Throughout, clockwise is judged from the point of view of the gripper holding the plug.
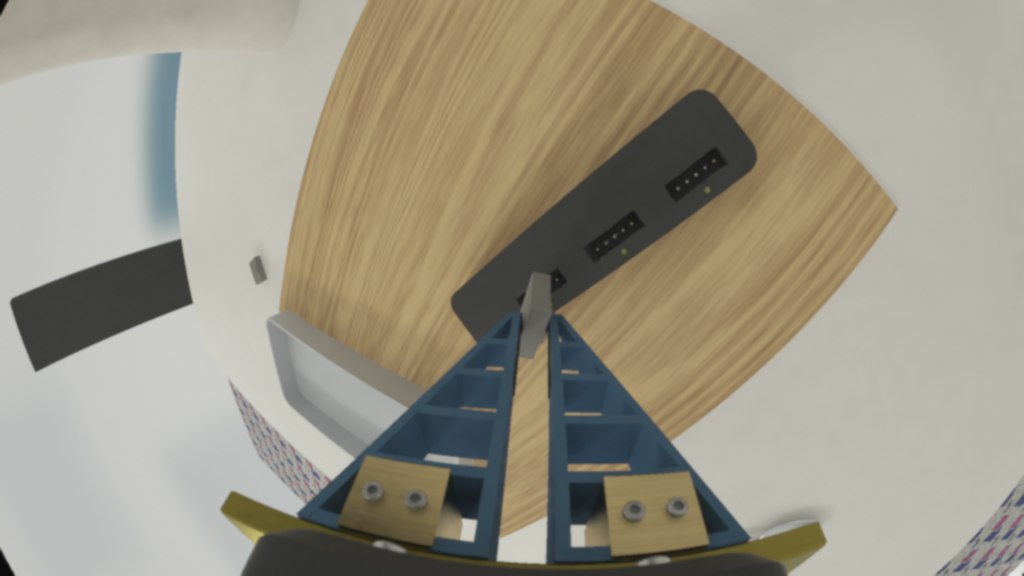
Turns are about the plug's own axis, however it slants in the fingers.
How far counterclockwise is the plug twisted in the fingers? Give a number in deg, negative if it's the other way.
-12
